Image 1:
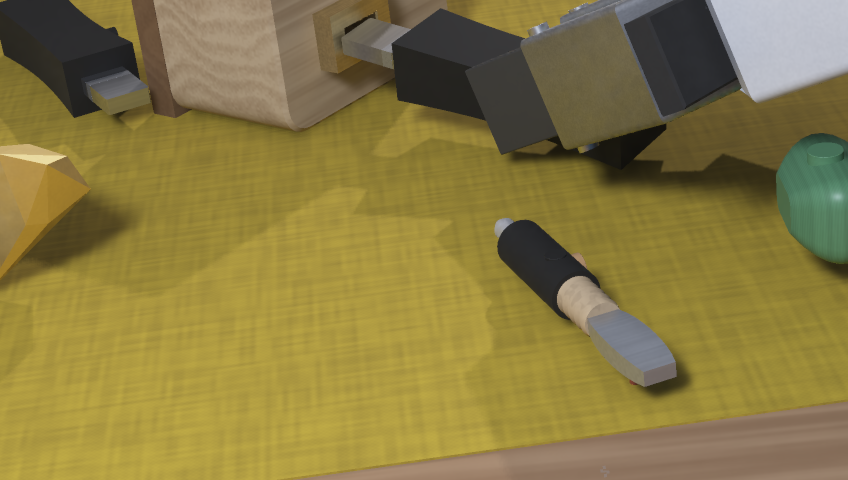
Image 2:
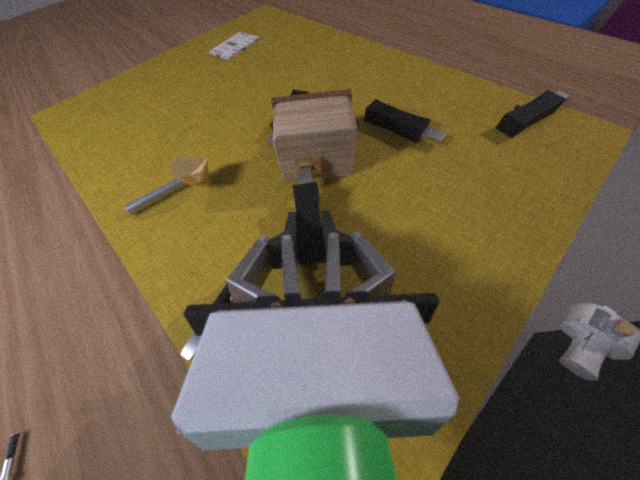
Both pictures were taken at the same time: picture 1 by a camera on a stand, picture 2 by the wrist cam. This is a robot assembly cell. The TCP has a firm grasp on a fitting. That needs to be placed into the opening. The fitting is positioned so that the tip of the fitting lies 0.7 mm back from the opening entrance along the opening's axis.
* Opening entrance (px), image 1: (362, 30)
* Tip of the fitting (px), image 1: (356, 35)
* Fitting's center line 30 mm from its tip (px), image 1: (453, 64)
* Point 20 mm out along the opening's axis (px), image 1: (425, 40)
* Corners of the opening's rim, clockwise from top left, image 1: (345, 29), (376, 12), (378, 30), (348, 47)
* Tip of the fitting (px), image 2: (304, 169)
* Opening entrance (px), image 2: (308, 168)
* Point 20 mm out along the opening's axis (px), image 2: (309, 186)
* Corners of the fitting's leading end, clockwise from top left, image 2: (297, 169), (310, 166), (311, 170), (298, 172)
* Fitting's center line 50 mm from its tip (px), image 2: (309, 221)
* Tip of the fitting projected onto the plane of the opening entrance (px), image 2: (304, 168)
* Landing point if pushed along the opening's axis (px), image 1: (354, 35)

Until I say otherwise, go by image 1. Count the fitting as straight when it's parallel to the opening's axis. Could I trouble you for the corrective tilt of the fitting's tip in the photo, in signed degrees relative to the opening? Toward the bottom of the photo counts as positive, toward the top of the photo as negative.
+6°

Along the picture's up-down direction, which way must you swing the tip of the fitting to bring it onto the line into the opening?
Downward

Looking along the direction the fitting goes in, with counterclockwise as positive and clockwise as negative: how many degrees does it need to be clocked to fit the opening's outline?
-5°

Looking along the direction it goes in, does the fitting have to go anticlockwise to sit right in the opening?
No

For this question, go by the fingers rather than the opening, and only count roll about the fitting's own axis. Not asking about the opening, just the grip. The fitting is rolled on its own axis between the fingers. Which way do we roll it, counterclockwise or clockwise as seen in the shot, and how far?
Clockwise, 9°

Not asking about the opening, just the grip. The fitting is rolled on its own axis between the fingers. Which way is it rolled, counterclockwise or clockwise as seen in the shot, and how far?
Counterclockwise, 9°

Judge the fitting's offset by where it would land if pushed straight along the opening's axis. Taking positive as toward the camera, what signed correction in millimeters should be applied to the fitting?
-3 mm

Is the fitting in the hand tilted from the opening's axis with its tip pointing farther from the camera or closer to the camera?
Closer

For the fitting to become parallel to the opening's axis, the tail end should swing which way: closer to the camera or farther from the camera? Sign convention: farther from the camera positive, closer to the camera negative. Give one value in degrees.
-4

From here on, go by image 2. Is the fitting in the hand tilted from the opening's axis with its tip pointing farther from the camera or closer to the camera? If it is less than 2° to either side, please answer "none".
Closer
